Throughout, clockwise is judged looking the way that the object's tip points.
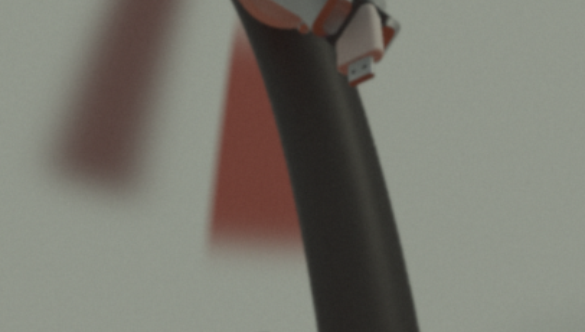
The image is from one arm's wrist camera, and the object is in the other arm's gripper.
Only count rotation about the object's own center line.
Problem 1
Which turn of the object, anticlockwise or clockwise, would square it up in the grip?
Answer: Clockwise
